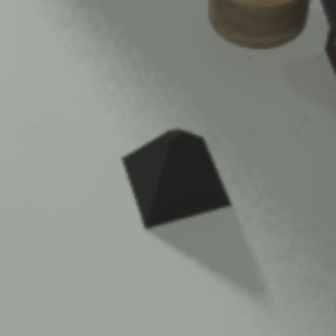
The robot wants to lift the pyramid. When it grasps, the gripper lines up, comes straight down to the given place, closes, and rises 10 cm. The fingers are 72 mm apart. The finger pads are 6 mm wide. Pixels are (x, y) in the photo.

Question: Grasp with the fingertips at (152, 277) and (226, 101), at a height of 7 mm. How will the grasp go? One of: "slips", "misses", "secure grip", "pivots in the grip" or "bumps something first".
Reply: slips
